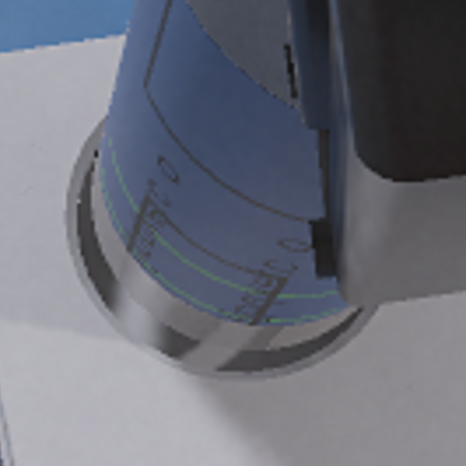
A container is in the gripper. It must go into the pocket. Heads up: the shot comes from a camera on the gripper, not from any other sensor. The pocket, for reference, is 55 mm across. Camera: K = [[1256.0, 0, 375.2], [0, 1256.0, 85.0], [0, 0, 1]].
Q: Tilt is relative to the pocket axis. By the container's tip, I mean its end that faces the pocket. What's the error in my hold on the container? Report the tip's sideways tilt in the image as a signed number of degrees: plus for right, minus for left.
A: -1.8°

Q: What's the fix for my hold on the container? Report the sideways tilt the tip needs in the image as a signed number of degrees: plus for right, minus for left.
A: 1.8°
